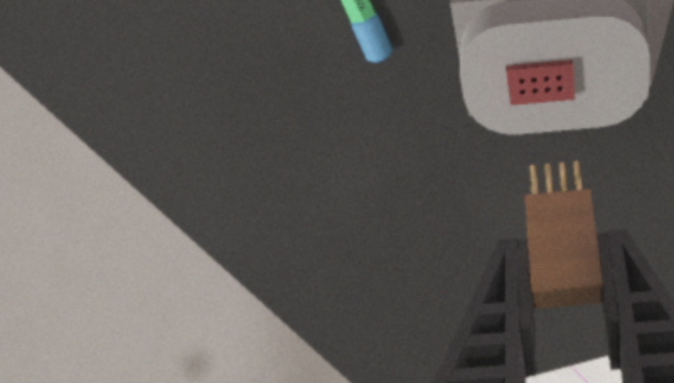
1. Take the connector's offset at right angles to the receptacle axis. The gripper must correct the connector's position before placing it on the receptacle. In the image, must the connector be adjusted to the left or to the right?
To the left

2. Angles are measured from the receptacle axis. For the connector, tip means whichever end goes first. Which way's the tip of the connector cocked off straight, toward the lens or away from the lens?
Toward

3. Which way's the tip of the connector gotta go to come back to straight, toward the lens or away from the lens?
Away
